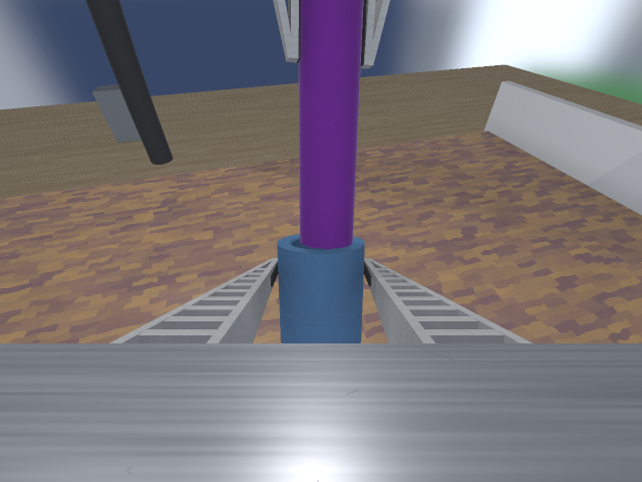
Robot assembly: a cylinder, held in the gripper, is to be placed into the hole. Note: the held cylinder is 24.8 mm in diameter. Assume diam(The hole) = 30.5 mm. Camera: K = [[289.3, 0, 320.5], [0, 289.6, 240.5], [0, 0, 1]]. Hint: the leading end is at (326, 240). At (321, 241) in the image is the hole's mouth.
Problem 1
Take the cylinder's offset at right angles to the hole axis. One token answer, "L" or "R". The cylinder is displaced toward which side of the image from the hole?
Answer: R

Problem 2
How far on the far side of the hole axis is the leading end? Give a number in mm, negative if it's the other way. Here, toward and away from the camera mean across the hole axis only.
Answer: -11.9

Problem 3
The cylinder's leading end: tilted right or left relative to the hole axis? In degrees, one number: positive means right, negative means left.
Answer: -1

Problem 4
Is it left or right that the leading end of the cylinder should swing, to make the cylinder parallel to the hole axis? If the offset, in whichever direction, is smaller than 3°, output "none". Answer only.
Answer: none

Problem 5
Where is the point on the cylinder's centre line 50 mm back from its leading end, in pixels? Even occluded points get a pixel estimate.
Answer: (328, 126)

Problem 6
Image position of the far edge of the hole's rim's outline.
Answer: (321, 235)

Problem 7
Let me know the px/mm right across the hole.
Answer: 1.9

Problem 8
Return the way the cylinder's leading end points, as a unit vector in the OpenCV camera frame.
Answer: [-0.01, 0.96, 0.28]

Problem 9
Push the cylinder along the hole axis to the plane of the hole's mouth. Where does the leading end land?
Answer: (326, 247)

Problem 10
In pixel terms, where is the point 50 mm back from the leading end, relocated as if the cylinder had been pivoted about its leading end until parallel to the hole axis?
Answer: (326, 127)

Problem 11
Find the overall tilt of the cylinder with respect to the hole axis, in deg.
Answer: 3°
